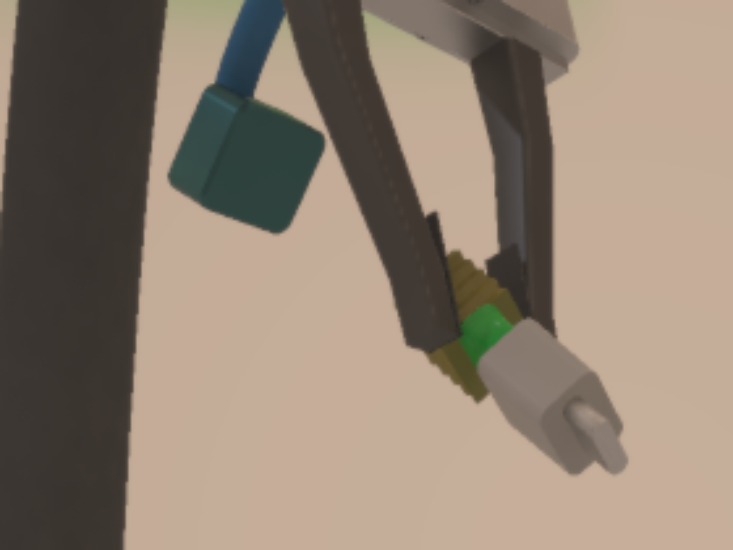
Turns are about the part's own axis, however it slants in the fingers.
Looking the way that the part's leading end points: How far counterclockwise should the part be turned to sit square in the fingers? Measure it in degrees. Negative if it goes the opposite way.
-27
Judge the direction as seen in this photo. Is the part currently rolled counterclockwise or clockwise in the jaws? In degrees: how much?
Clockwise, 27°
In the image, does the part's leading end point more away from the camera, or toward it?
Toward
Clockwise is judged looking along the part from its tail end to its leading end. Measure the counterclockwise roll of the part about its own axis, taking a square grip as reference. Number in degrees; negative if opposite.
27
